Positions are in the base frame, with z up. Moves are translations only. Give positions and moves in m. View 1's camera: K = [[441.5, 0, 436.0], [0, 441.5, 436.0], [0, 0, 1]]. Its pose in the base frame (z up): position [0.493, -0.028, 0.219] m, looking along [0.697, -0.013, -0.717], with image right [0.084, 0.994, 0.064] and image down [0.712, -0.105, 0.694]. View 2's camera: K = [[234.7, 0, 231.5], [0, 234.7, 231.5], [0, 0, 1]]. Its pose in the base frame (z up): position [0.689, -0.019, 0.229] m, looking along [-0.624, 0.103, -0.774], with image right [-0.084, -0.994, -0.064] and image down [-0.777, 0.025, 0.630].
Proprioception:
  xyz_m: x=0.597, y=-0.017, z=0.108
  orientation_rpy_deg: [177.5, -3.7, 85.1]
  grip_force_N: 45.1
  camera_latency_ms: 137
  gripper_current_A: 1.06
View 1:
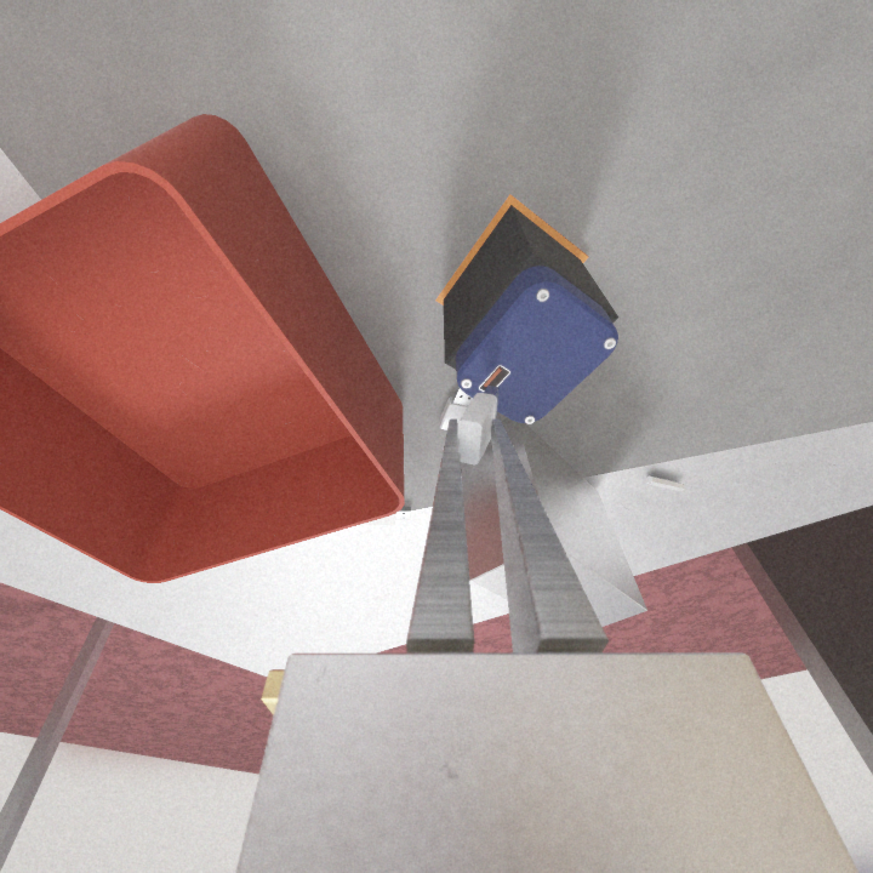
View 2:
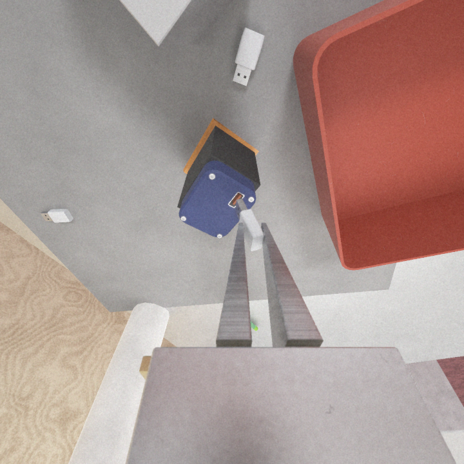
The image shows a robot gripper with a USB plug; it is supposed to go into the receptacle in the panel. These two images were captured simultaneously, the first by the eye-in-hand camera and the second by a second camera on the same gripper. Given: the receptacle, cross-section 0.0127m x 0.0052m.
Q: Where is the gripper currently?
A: x=0.597, y=-0.017, z=0.108
